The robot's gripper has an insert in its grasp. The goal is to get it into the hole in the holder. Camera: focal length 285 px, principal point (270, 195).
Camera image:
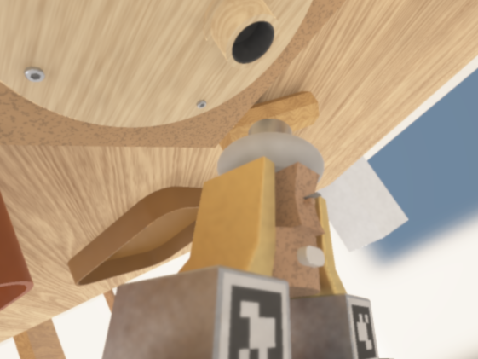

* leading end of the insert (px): (270, 132)
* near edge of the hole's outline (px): (245, 28)
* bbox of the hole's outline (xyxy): [232, 22, 273, 62]
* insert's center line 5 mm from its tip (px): (270, 145)
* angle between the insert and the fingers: 0°
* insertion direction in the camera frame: [-0.50, -0.84, 0.22]
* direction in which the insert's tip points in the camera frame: [-0.01, -0.90, 0.43]
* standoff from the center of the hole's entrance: 25.8 mm
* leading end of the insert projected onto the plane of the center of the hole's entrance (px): (230, 69)
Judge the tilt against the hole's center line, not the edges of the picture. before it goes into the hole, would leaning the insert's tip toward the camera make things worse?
no
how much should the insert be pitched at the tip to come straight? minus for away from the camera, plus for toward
+22°
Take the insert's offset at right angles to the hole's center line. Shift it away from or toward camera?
Toward
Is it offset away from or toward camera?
Away
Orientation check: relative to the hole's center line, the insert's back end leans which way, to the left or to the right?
left
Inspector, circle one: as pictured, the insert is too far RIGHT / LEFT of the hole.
Left
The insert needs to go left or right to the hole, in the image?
Right
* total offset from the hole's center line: 11.0 mm
